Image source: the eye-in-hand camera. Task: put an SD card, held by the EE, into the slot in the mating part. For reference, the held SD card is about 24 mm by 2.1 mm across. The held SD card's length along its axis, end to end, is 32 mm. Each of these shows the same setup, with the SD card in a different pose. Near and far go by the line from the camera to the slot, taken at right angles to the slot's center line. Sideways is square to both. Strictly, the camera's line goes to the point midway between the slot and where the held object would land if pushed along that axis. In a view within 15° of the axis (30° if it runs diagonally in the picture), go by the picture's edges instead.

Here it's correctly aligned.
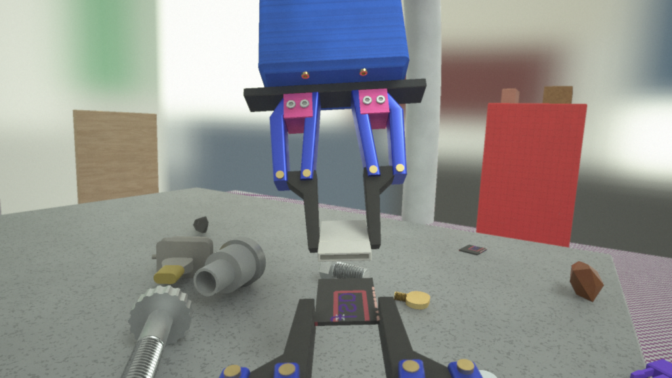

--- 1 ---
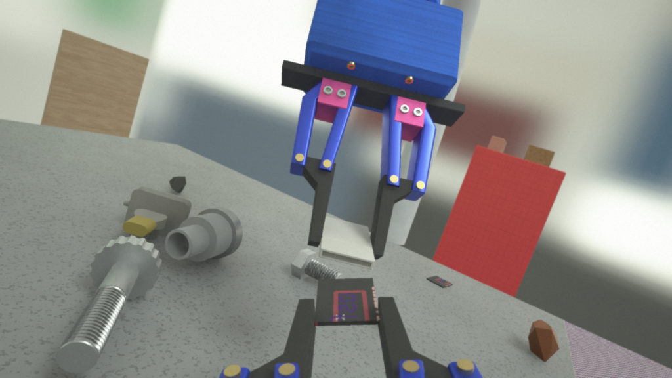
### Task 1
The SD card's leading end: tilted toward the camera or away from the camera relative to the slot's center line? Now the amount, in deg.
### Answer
0°
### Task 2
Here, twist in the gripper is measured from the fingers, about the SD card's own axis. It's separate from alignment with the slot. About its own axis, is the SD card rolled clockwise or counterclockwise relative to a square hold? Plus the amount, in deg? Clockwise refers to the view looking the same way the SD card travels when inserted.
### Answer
0°
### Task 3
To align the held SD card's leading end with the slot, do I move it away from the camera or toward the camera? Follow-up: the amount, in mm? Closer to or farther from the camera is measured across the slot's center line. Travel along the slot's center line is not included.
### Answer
toward, 2.7 mm

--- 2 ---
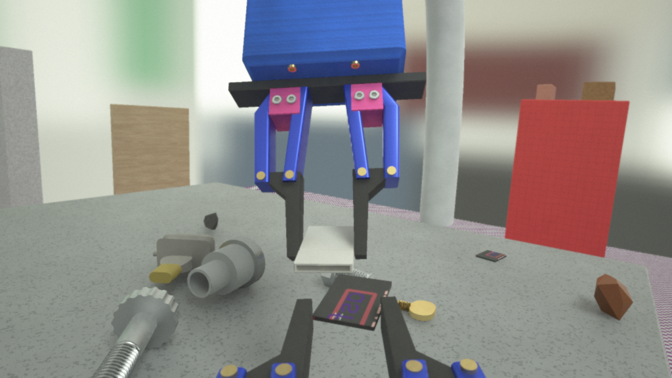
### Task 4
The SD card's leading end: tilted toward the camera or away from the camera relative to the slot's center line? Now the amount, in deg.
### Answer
toward, 4°
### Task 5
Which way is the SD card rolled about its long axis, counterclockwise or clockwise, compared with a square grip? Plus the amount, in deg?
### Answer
0°

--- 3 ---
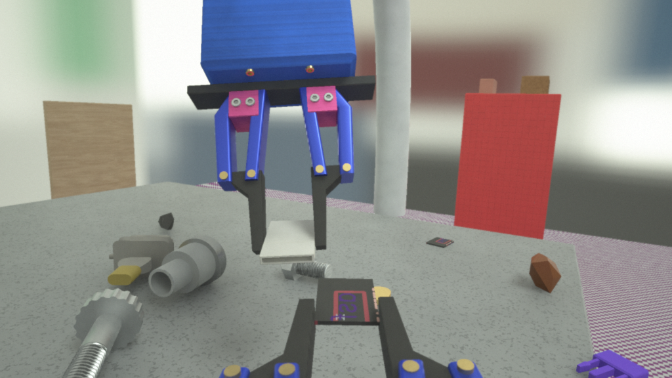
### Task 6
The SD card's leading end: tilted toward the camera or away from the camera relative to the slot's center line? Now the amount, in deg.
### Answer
away, 1°
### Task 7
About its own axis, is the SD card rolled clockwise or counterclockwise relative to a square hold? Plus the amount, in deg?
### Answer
clockwise, 3°
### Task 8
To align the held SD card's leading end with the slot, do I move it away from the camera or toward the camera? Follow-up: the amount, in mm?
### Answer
away, 1.7 mm

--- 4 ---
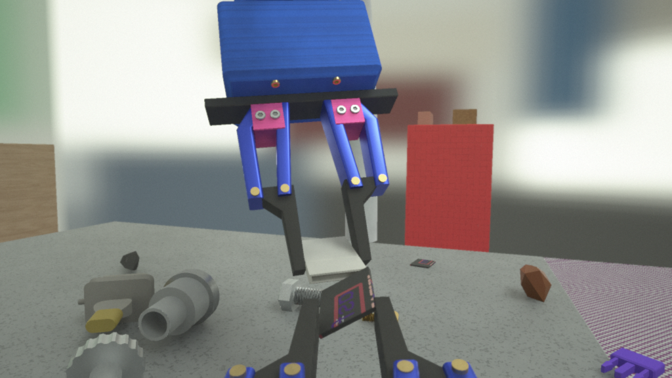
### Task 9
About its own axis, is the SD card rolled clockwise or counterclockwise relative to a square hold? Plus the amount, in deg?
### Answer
counterclockwise, 29°

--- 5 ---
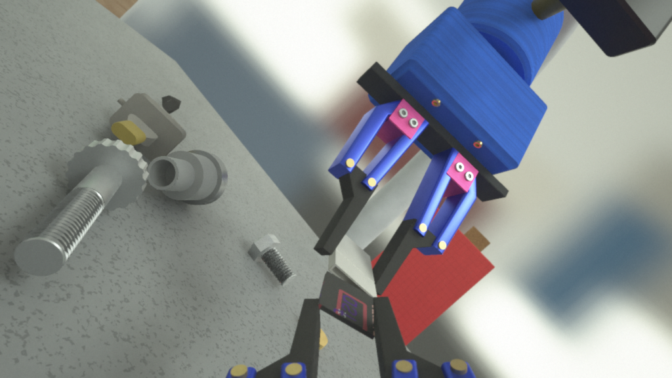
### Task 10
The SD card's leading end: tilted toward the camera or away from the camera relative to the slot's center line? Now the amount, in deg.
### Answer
away, 6°
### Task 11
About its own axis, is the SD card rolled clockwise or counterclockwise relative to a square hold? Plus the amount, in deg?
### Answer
clockwise, 32°
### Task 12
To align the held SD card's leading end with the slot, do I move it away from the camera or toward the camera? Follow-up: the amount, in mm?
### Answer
away, 1.6 mm

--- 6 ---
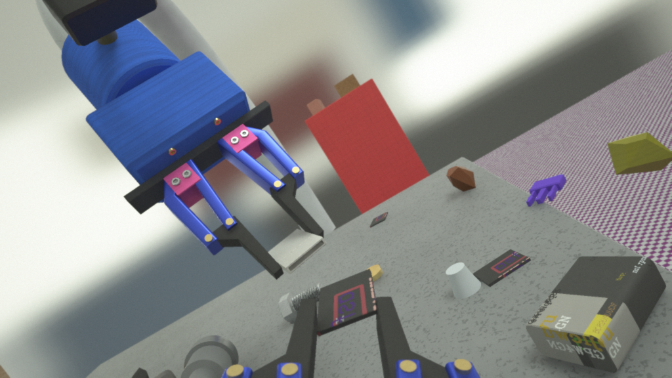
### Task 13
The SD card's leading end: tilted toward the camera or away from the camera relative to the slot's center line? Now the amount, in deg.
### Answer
away, 14°
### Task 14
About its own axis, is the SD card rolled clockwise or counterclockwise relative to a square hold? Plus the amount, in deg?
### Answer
counterclockwise, 22°
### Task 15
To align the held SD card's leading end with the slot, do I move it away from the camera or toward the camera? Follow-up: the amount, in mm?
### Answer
toward, 1.6 mm

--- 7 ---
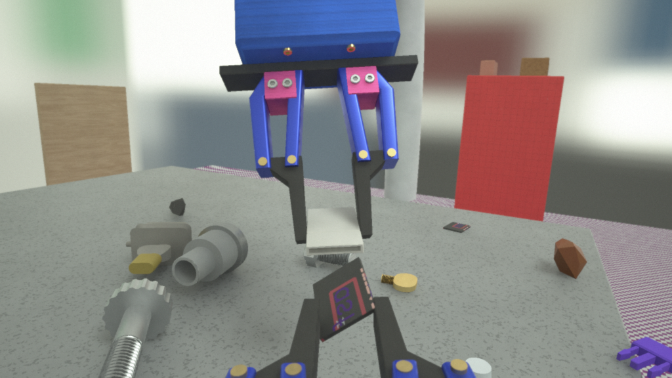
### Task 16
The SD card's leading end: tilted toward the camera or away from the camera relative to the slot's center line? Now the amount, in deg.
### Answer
toward, 6°
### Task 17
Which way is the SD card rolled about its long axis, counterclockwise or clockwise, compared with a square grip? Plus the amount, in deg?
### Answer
counterclockwise, 30°
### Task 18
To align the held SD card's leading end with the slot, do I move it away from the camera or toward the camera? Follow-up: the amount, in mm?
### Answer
toward, 3.1 mm
